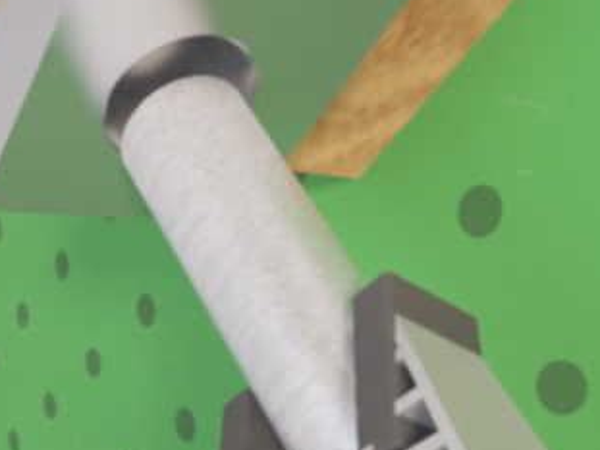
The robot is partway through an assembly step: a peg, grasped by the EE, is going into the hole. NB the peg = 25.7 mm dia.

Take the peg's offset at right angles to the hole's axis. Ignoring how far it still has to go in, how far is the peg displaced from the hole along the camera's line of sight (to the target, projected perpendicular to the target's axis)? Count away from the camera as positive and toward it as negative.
+2 mm
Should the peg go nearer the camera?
Yes
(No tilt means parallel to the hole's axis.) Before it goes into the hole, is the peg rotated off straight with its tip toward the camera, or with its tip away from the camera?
It's rotated with its tip away from the camera.
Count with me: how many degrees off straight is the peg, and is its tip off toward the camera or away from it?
3 degrees, away from the camera.
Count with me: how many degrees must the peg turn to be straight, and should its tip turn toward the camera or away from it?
3 degrees, toward the camera.
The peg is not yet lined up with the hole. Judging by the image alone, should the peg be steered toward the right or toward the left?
Toward the right
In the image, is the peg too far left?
Yes
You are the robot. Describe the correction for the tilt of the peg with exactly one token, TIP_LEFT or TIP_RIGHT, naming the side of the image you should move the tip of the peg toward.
TIP_RIGHT
